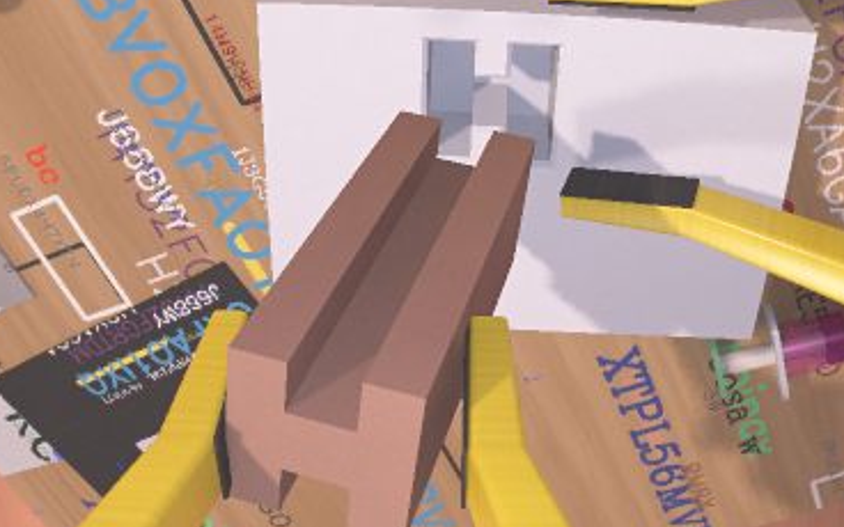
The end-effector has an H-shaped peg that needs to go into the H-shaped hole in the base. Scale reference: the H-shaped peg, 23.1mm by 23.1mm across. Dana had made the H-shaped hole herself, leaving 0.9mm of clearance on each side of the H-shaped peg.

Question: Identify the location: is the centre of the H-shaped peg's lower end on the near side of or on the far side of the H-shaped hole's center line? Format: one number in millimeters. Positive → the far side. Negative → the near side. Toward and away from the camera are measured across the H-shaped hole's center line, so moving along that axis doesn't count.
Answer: 0.5
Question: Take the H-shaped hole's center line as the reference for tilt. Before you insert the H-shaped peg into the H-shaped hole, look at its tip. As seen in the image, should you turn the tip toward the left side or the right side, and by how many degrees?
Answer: The left side, 11 degrees
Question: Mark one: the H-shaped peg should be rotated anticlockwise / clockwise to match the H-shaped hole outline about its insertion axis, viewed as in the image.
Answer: anticlockwise
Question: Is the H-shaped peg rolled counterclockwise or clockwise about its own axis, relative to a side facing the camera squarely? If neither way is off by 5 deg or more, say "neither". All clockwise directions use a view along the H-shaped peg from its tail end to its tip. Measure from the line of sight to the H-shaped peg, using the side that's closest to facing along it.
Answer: Counterclockwise
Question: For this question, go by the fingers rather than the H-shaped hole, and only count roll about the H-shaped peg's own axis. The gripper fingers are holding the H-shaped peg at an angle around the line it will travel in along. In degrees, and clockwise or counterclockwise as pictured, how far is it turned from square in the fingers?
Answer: 7 degrees, clockwise
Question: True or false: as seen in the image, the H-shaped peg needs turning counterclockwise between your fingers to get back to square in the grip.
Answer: True
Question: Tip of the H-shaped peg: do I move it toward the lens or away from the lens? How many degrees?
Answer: Toward the lens, 5°
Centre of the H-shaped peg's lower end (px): [458, 186]
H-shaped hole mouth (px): [490, 104]
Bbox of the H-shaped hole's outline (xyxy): [424, 42, 560, 162]
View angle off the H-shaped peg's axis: 28 deg
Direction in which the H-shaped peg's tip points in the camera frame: [0.25, -0.45, 0.86]
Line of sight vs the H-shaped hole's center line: 27 deg
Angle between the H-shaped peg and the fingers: 13 deg
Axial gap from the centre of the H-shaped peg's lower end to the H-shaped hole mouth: 30.3 mm
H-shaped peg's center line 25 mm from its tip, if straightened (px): [453, 271]
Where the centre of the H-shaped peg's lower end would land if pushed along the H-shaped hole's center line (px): [463, 105]
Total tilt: 12 deg
